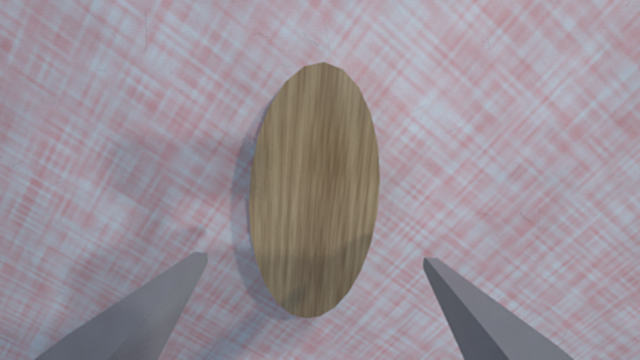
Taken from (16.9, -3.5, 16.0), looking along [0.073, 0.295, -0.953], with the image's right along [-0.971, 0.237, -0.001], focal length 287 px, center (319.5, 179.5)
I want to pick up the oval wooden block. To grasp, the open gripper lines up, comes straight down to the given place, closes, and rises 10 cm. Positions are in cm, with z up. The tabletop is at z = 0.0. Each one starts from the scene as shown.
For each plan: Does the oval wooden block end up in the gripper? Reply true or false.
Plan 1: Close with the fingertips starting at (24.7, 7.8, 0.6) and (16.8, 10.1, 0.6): false
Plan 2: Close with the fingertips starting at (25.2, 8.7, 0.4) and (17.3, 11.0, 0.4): false
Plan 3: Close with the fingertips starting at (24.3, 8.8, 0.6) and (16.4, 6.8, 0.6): false
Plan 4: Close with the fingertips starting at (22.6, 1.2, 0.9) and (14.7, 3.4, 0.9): true
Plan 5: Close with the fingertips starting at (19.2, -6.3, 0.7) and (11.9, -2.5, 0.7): false
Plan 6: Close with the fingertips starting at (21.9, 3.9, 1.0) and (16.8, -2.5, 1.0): false
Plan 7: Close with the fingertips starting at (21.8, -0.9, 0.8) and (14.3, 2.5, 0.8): true
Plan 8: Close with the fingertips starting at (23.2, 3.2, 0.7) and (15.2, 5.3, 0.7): true
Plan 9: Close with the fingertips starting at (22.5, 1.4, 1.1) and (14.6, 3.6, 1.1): true
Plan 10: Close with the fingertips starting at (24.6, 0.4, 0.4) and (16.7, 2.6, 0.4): false
